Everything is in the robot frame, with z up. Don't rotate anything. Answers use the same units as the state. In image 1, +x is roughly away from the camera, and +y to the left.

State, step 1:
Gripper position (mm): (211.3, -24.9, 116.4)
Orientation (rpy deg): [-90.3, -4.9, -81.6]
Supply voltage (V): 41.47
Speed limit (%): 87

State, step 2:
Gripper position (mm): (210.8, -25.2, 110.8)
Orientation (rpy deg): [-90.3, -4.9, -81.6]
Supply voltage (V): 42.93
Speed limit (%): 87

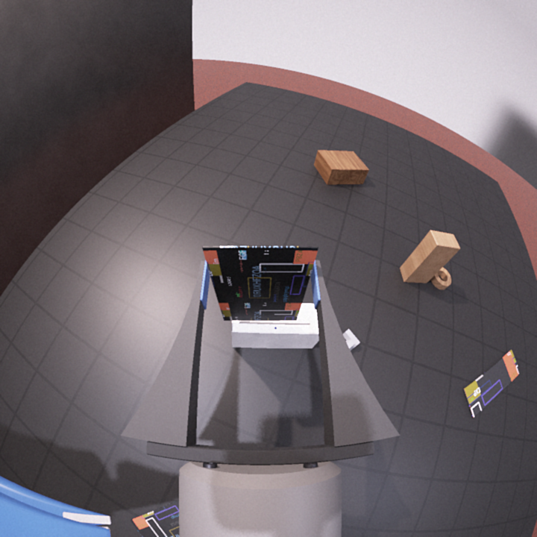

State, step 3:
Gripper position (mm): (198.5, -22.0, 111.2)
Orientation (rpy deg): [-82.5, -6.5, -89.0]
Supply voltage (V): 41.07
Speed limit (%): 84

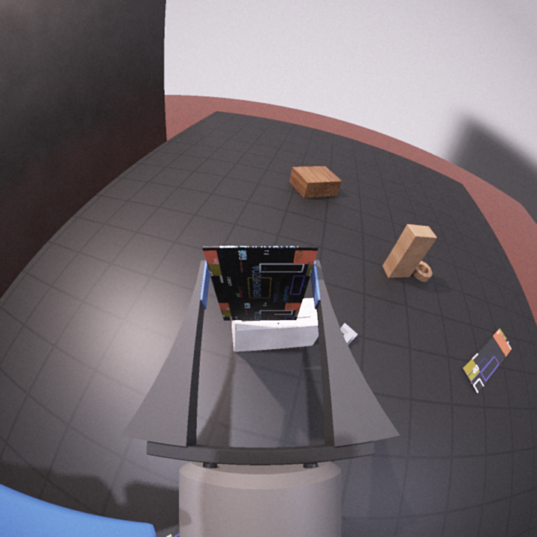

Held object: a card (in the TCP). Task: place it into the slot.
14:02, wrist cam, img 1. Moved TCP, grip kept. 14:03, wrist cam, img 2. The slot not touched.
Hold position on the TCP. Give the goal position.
(198.5, -22.0, 111.2)

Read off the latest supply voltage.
41.07 V

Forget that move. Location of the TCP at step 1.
(211.3, -24.9, 116.4)
